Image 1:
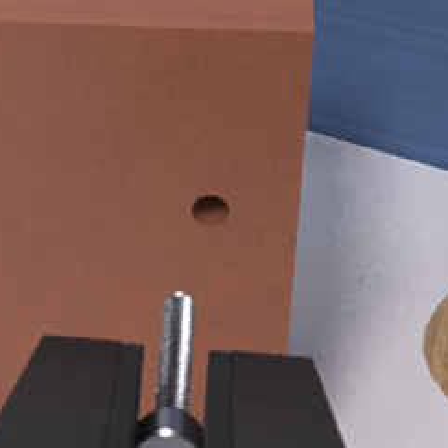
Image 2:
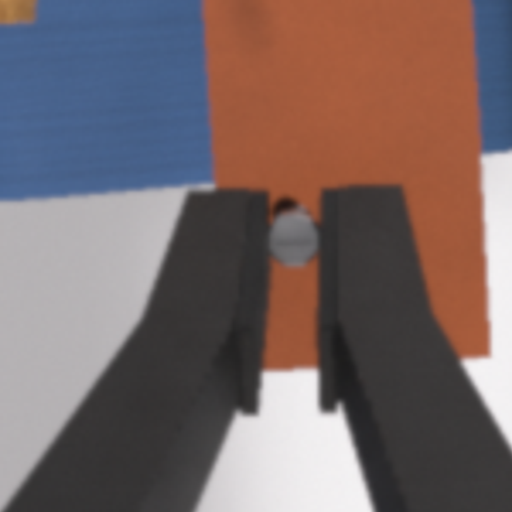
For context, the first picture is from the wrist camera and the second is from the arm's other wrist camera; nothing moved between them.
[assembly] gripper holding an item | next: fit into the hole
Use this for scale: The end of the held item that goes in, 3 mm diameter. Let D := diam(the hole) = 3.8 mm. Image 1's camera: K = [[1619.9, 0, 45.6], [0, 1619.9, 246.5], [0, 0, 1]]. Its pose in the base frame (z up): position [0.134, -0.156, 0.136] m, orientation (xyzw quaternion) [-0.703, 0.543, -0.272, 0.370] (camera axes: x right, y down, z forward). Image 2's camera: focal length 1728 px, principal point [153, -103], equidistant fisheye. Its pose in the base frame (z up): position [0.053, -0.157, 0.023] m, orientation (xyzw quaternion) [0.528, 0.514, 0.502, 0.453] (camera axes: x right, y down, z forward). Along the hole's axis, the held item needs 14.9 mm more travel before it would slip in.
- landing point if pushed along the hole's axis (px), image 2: [304, 205]
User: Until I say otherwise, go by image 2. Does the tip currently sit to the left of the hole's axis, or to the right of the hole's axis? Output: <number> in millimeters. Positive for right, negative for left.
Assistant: 2.2
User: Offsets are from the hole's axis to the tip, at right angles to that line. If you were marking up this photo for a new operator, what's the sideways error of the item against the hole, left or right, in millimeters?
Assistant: Right, 2.2 mm
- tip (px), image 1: [180, 304]
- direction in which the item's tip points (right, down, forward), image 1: [0.12, -0.58, 0.81]
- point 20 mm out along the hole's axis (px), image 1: [202, 334]
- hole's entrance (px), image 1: [210, 210]
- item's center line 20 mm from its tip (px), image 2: [293, 239]
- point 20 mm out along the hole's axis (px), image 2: [279, 229]
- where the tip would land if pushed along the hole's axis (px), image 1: [187, 214]
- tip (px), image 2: [300, 218]
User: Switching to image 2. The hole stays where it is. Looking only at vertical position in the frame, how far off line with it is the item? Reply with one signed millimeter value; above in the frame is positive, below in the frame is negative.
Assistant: +0.7 mm
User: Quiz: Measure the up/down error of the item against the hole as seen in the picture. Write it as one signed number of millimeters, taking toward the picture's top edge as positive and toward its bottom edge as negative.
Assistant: +0.7 mm
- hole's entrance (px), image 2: [286, 211]
